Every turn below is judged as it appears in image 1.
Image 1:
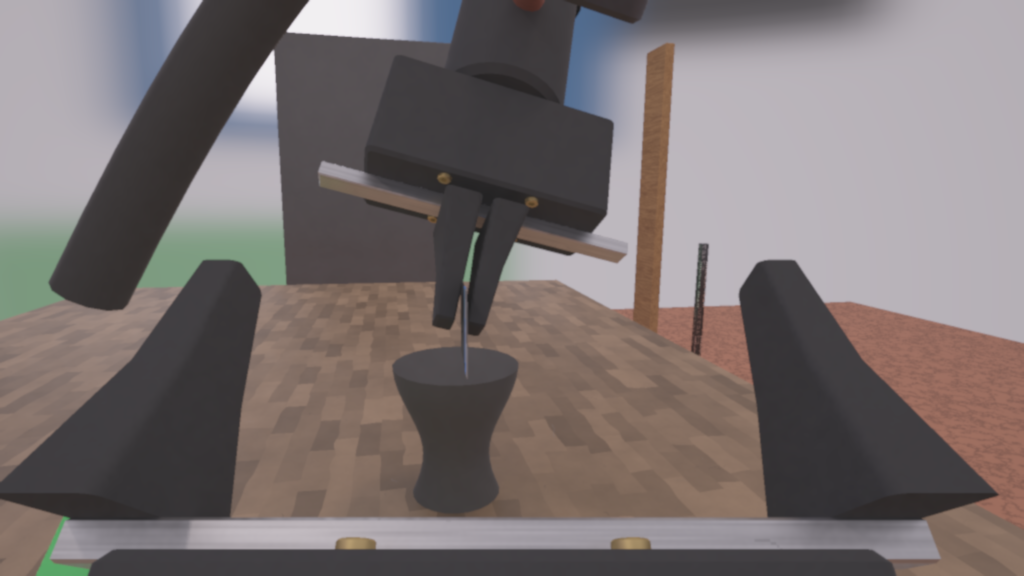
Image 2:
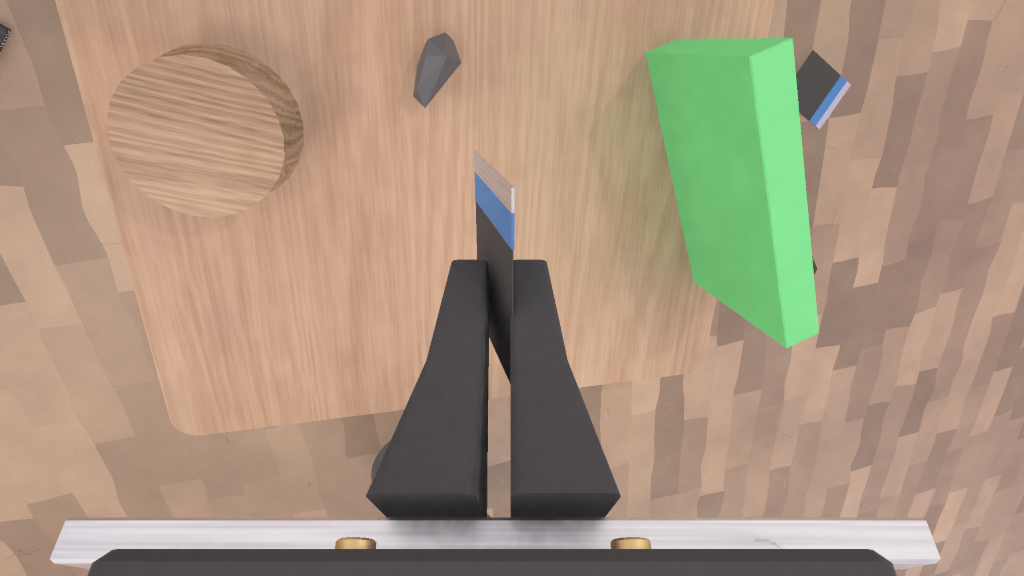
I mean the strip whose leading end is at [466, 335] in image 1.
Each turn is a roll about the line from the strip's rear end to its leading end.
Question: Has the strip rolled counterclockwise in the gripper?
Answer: yes
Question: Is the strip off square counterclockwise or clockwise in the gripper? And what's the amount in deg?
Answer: counterclockwise, 15 deg
